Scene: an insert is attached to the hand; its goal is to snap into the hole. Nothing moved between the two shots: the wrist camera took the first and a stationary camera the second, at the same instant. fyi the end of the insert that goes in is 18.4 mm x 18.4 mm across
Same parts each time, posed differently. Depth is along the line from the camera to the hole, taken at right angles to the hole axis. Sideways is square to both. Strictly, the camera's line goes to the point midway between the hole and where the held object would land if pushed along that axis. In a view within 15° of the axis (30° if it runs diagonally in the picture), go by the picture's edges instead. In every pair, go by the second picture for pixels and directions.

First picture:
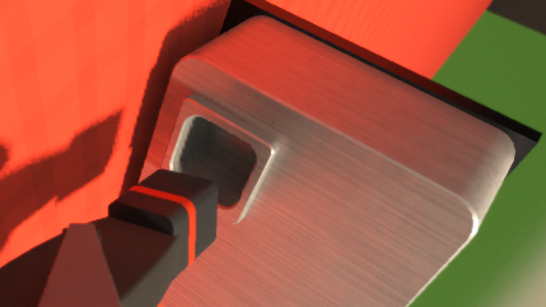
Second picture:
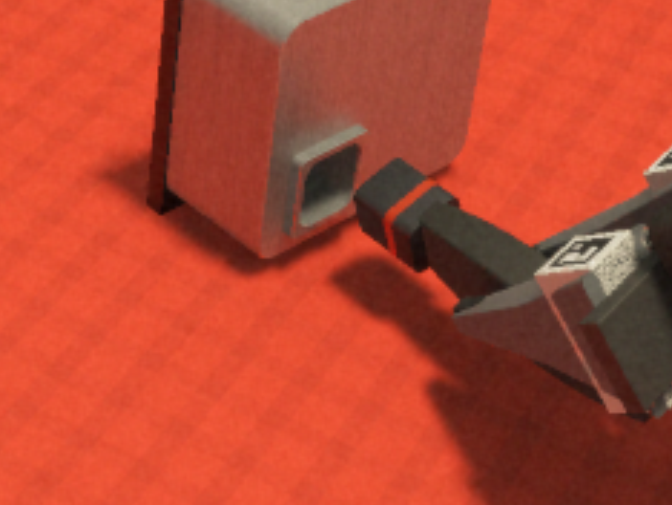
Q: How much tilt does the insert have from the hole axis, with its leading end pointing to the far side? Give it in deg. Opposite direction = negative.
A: +2.2

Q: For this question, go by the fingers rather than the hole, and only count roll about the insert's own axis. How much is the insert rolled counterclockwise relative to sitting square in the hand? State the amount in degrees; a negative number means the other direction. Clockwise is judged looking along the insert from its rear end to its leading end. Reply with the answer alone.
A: +15.5

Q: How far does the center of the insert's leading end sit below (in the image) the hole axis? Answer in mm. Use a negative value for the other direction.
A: -5.6

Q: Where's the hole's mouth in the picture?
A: (330, 185)

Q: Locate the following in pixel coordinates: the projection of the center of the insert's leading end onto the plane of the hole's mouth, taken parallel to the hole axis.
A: (346, 171)

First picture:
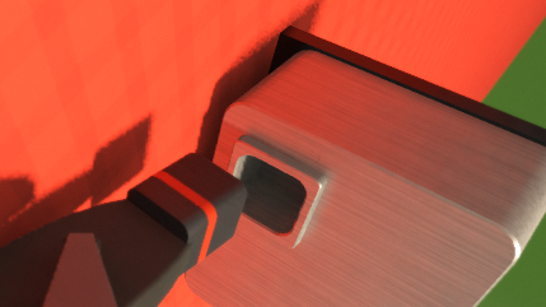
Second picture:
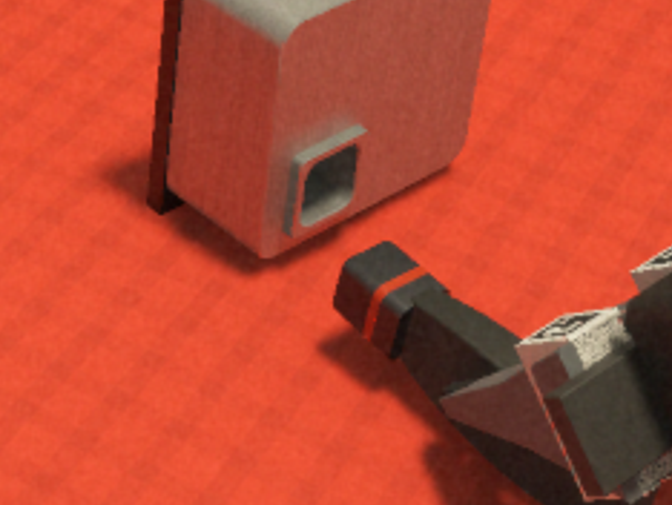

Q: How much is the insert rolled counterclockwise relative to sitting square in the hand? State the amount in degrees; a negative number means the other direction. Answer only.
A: +0.2

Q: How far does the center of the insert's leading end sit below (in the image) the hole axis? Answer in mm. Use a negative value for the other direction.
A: +14.8

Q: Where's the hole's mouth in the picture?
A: (330, 185)

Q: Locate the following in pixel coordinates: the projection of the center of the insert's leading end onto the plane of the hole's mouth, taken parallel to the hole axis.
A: (283, 217)

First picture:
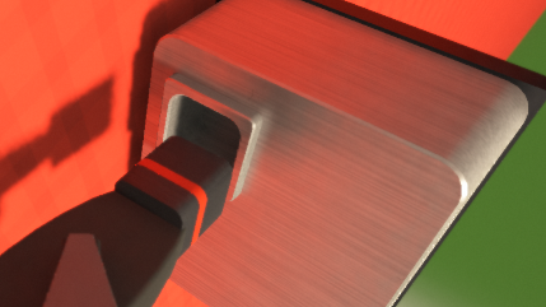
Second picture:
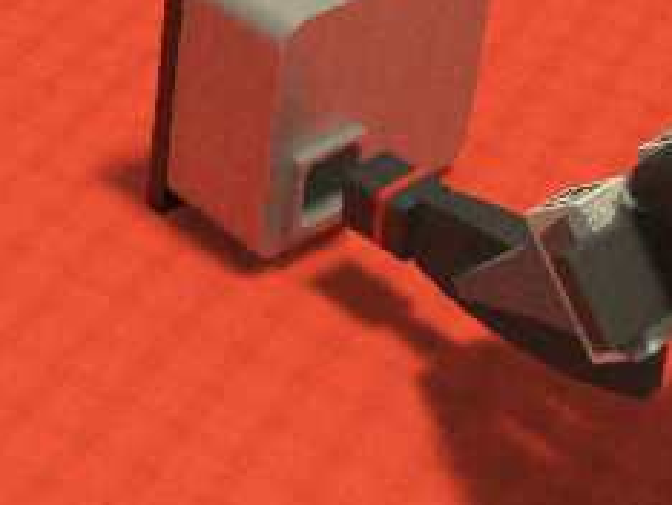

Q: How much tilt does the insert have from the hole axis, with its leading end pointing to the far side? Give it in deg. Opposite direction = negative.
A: +1.5

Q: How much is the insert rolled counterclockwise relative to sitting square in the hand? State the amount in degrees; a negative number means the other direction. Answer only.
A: 0.0

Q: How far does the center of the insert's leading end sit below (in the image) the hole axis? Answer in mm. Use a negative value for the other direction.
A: -4.9

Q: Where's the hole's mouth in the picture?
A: (330, 185)

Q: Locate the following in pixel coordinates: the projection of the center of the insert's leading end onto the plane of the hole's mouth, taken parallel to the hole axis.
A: (331, 164)

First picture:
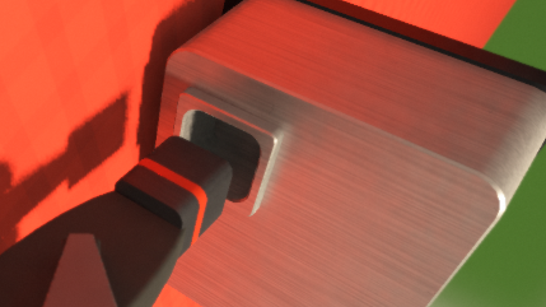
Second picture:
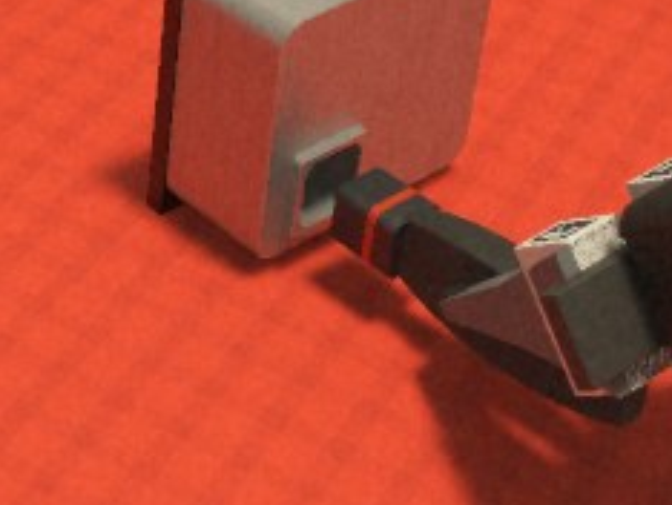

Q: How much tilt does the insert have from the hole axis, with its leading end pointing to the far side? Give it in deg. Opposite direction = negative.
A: 0.0

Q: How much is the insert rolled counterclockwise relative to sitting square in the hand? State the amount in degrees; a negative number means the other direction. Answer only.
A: 0.0

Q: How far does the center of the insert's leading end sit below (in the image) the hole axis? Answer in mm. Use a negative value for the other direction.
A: 0.0

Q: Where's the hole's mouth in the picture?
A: (330, 185)

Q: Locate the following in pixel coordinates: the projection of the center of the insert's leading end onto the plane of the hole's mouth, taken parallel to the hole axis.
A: (330, 185)

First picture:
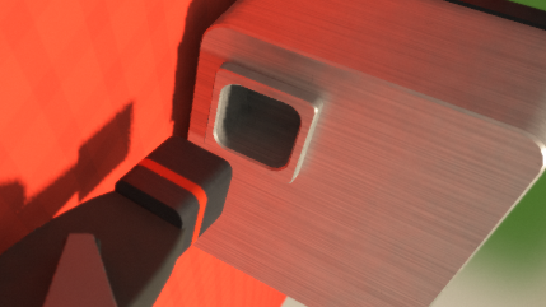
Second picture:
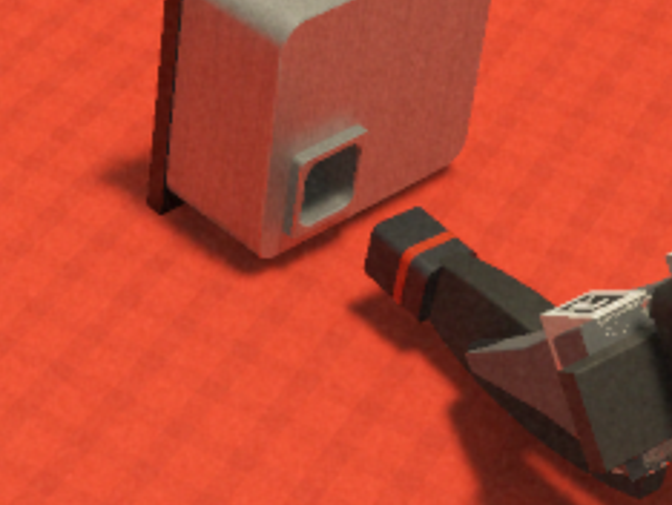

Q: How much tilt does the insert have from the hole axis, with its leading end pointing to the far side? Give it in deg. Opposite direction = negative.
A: +1.2

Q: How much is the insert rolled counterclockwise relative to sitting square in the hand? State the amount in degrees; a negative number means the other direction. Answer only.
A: 0.0

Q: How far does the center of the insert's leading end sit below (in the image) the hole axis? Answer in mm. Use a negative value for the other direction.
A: +2.7

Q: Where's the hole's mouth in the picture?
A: (330, 185)

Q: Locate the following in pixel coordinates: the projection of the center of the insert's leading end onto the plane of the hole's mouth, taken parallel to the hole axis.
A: (329, 196)
